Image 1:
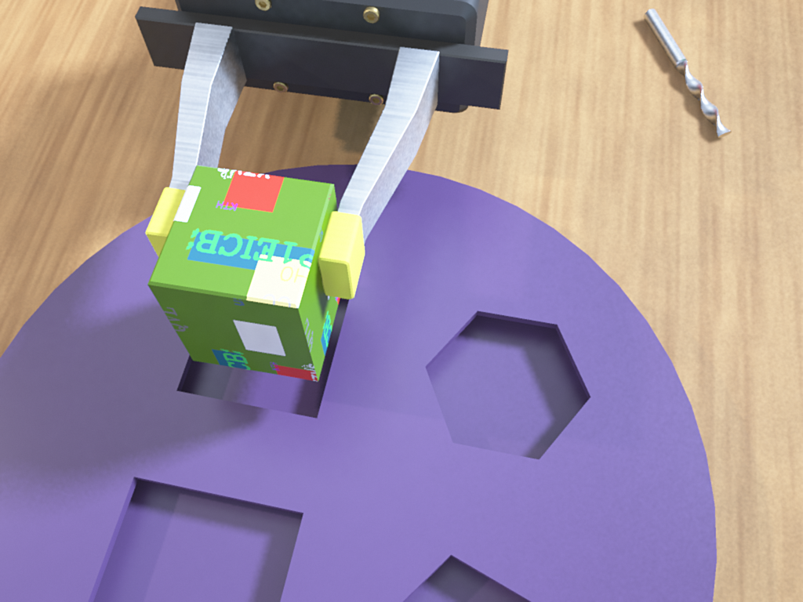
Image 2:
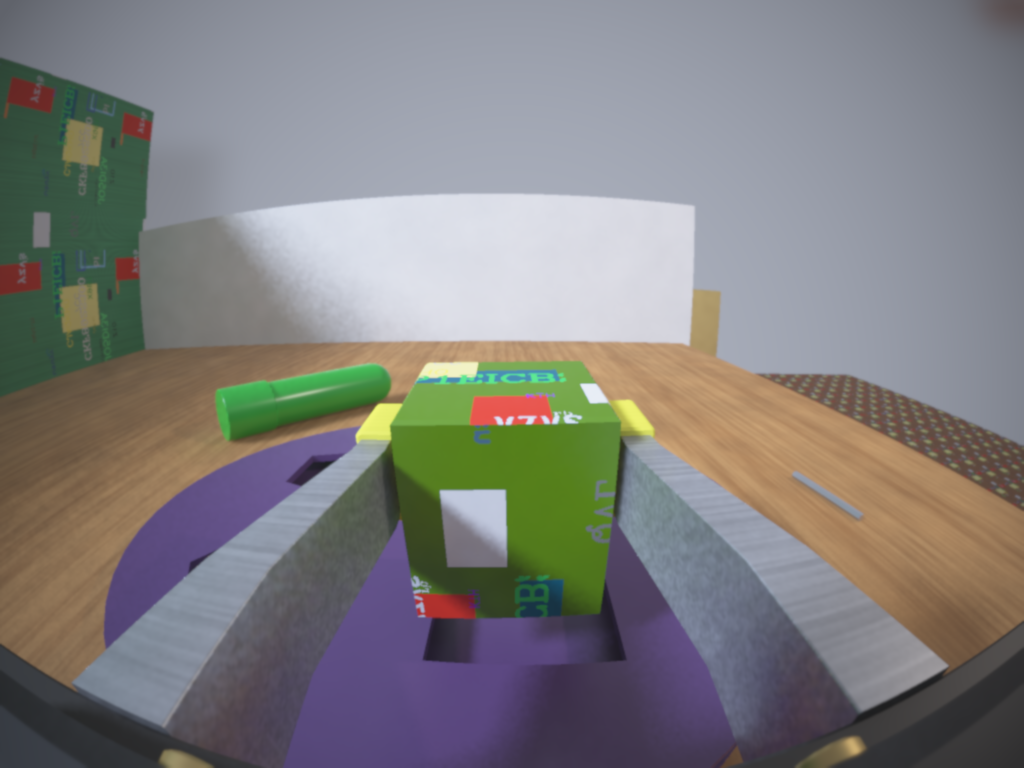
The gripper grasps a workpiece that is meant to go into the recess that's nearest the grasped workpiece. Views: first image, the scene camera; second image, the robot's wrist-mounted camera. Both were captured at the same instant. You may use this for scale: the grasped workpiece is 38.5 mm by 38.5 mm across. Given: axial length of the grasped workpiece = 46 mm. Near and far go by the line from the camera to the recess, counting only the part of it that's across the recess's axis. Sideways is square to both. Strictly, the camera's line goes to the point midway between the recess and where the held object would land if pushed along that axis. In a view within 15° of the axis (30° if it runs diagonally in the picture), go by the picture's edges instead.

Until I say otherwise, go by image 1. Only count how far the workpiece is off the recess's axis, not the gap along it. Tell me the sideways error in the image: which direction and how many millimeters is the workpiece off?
Right, 4.6 mm

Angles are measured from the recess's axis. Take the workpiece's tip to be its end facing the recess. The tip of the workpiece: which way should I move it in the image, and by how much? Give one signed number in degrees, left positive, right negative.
-3°

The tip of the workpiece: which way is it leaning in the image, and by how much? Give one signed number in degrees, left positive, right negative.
3°

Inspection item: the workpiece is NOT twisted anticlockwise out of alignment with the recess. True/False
False

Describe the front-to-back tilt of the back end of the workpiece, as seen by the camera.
Leaning away from the camera

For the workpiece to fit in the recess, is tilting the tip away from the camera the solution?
Yes

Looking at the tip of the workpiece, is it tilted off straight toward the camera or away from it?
Toward
